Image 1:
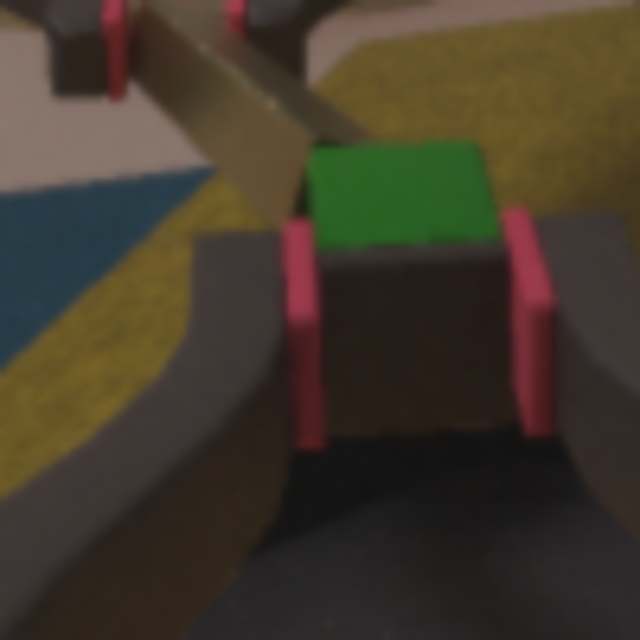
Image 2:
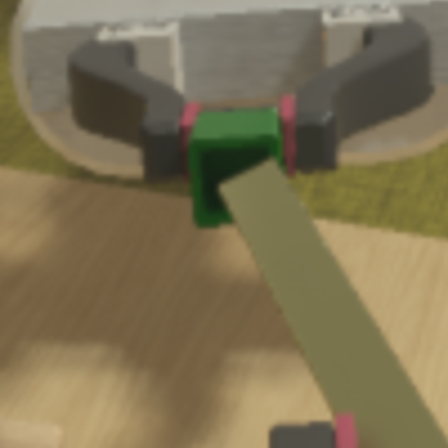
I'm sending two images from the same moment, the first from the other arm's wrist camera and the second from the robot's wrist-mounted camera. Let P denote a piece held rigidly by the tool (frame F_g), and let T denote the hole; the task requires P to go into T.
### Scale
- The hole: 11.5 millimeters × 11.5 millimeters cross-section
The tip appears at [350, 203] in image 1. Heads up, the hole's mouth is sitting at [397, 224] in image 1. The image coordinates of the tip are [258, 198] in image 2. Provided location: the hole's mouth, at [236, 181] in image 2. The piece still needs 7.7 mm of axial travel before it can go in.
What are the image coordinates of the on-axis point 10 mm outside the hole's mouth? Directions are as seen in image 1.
[390, 181]
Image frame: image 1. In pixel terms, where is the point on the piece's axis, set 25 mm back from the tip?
[285, 147]
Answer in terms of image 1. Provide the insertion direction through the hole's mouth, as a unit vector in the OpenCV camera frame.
[-0.01, 0.32, -0.95]
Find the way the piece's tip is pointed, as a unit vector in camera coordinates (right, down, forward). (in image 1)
[0.20, 0.16, -0.97]
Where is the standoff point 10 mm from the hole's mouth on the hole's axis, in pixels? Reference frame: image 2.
[233, 197]
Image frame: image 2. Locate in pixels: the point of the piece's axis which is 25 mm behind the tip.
[295, 263]
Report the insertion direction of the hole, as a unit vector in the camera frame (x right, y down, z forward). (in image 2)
[0.03, -0.30, 0.95]
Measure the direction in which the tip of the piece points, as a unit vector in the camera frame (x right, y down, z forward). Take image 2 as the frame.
[-0.20, -0.41, 0.89]
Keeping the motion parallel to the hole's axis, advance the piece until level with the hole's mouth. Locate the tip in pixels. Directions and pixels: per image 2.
[259, 186]
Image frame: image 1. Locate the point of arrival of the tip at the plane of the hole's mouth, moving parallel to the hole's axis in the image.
[354, 237]
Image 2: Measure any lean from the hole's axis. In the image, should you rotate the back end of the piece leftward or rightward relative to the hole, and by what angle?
Leftward, 13.3°
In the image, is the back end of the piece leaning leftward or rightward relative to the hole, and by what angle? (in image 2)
Rightward, 13.3°
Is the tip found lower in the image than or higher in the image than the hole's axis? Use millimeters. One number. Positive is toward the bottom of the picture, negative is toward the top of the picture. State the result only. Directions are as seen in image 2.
0.7
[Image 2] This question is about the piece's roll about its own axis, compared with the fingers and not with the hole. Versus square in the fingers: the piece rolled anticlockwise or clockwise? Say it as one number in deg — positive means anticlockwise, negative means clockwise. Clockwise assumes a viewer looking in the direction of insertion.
20.4
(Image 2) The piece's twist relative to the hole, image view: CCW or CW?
CCW
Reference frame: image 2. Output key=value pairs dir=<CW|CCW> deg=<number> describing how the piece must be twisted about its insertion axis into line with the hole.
dir=CW deg=21.3
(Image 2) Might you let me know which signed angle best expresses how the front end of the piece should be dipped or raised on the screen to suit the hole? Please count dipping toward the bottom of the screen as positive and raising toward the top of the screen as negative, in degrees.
+7.3°
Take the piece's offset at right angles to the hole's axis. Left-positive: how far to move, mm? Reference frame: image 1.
-3.8 mm
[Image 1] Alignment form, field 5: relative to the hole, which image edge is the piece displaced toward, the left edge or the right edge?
Left edge
